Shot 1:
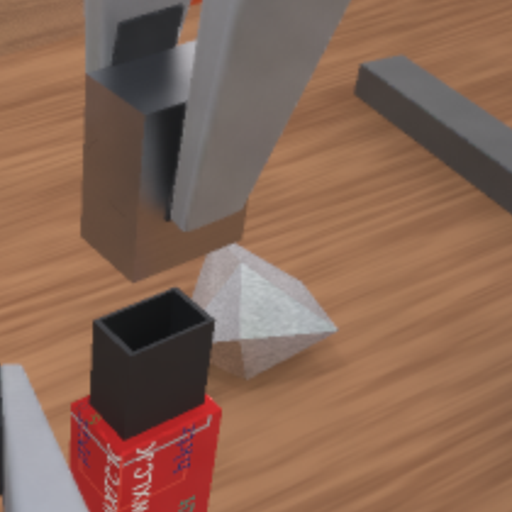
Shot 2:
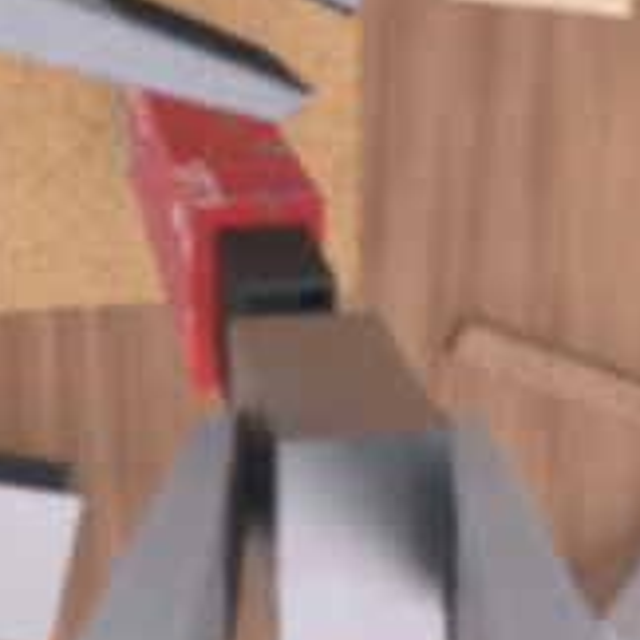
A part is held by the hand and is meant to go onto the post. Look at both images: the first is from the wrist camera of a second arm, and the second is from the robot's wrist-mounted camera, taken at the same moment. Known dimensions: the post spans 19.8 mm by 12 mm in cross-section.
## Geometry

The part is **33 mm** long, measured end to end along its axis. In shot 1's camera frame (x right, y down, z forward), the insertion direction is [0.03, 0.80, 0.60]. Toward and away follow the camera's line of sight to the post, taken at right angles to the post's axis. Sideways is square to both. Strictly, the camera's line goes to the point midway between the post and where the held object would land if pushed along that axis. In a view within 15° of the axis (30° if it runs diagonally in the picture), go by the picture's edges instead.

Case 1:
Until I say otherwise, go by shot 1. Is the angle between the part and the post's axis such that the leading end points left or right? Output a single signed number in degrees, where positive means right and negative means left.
0
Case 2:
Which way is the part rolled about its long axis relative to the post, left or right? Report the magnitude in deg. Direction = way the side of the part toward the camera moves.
0°
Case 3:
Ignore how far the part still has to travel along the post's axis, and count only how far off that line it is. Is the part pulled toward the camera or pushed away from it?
pulled
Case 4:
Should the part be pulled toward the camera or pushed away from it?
pushed
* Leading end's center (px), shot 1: (160,239)
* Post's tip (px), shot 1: (154,320)
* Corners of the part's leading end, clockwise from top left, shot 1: (80,237), (185,198), (242,241), (132,285)
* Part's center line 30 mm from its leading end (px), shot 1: (174,88)
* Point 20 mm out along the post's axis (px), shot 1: (161,235)
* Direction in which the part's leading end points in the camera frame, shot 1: [0.03, 0.80, 0.60]
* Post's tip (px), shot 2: (287,359)
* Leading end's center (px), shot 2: (303,416)
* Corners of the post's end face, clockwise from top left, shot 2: (235,283), (337,277), (337,432), (238,440)
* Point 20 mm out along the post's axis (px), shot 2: (317,426)
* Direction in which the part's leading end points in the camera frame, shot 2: [-0.20, -0.30, 0.93]
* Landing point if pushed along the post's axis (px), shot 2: (274,348)
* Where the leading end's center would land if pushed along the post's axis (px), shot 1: (152,327)
